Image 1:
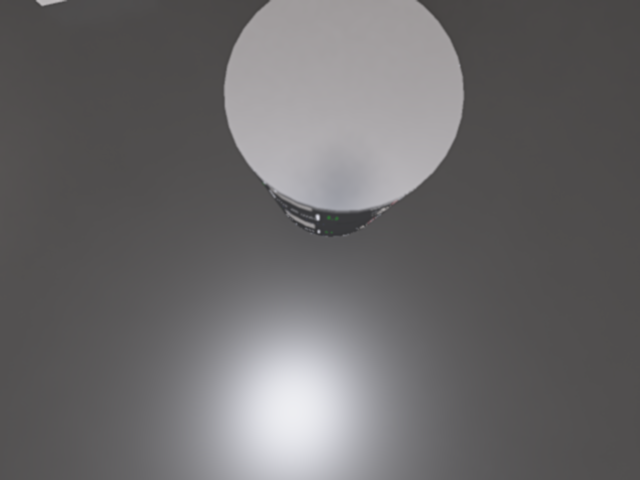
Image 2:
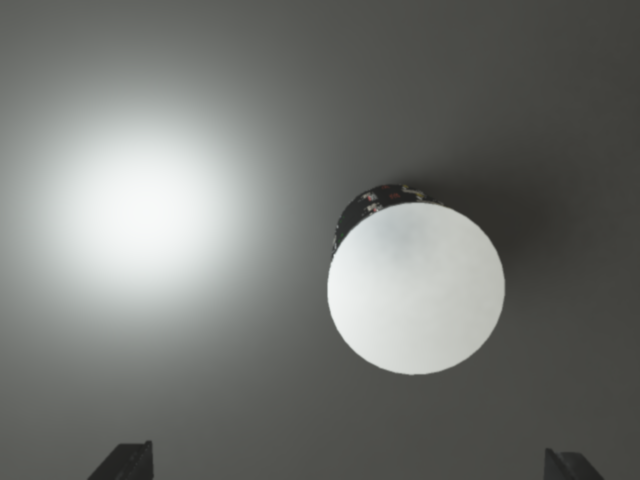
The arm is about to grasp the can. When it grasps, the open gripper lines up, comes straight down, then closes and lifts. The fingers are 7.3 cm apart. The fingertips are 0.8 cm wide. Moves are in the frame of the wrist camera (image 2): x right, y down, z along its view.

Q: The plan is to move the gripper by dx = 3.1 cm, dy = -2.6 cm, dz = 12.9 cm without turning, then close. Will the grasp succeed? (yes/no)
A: yes

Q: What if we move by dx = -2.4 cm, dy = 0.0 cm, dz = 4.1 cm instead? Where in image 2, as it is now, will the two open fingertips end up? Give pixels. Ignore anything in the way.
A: (104, 400) and (387, 405)

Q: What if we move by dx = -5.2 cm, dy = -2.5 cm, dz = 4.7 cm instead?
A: (8, 301) and (278, 303)

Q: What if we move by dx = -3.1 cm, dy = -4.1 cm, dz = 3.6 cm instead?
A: (70, 241) and (362, 242)
